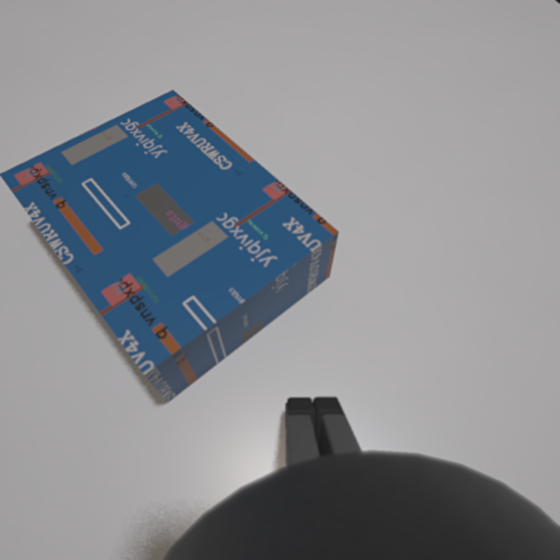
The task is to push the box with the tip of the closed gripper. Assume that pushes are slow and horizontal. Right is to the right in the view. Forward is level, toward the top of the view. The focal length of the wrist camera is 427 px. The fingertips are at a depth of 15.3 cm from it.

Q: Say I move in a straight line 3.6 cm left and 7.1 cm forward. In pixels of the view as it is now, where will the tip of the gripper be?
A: (225, 266)

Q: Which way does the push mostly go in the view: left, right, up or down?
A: up

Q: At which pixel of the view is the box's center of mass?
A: (170, 227)

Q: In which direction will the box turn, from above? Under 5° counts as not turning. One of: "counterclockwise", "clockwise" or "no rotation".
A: counterclockwise

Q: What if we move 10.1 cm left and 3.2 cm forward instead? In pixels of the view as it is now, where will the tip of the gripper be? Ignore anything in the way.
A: (55, 348)

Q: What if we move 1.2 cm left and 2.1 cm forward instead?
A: (279, 375)

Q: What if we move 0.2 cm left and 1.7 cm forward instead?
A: (306, 386)
